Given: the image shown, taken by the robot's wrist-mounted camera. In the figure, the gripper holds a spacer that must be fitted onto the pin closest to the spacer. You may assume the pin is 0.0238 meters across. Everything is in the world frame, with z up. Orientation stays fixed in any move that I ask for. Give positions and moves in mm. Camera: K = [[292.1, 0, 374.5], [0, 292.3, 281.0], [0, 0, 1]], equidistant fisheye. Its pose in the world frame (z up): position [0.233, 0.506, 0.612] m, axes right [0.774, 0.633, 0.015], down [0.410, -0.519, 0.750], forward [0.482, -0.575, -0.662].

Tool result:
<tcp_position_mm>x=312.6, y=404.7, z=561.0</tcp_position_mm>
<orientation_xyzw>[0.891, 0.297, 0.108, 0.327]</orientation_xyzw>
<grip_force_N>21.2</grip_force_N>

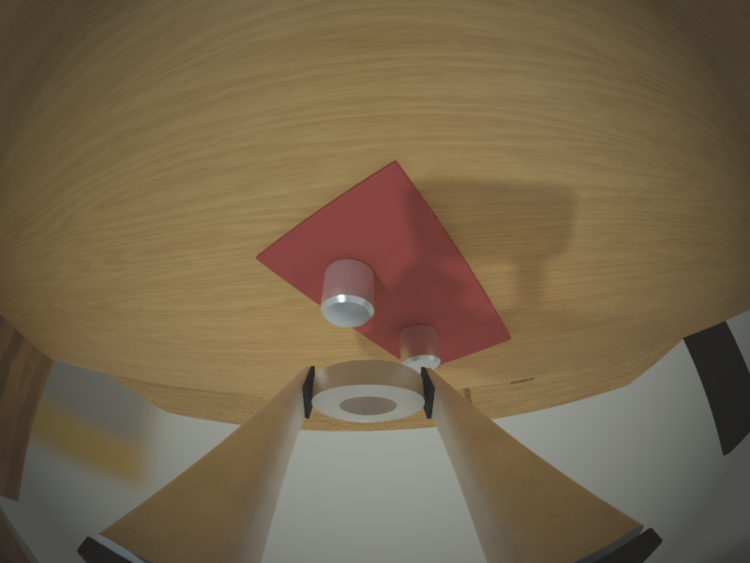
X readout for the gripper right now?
312.6 mm
